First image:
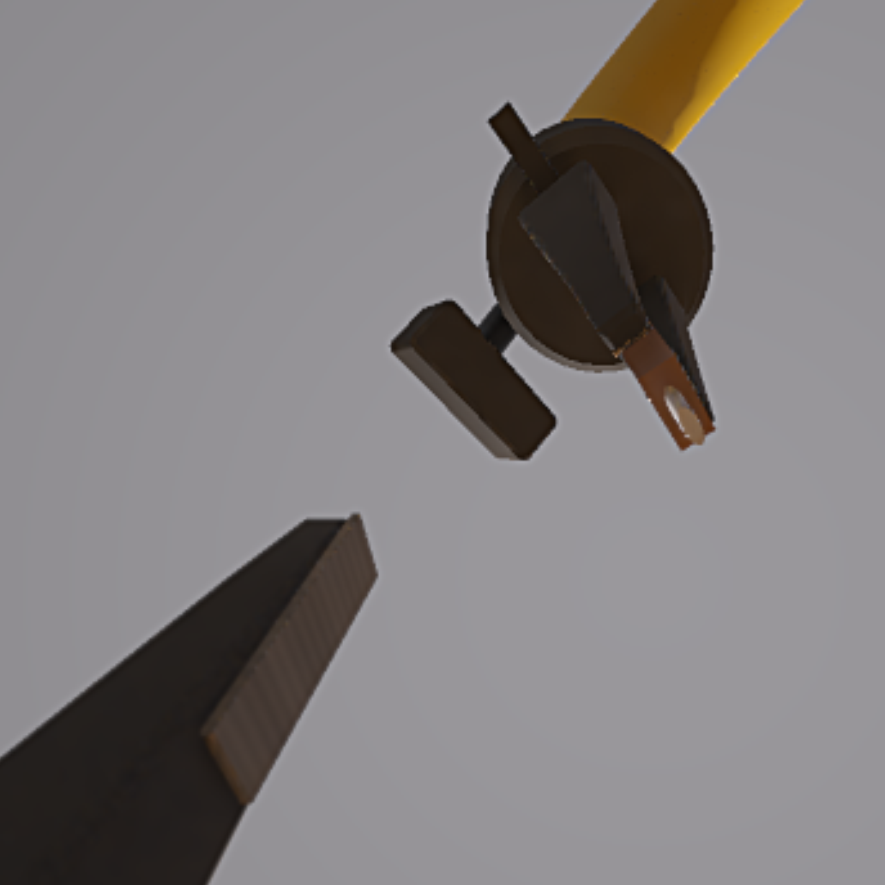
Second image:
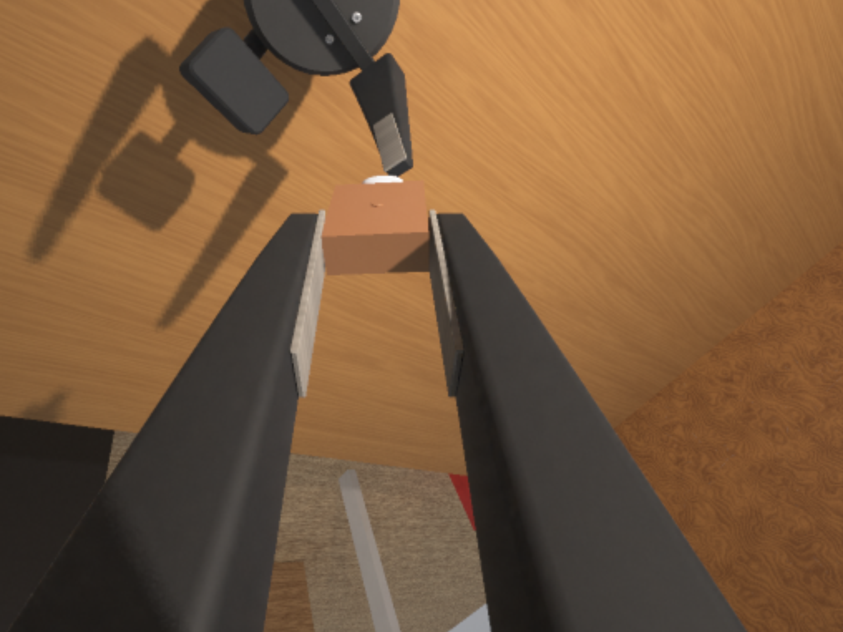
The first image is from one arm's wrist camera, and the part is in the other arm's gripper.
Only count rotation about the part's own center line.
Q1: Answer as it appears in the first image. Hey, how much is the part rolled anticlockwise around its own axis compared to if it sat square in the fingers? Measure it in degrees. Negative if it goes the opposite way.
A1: -5

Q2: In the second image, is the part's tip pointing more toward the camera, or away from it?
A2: away
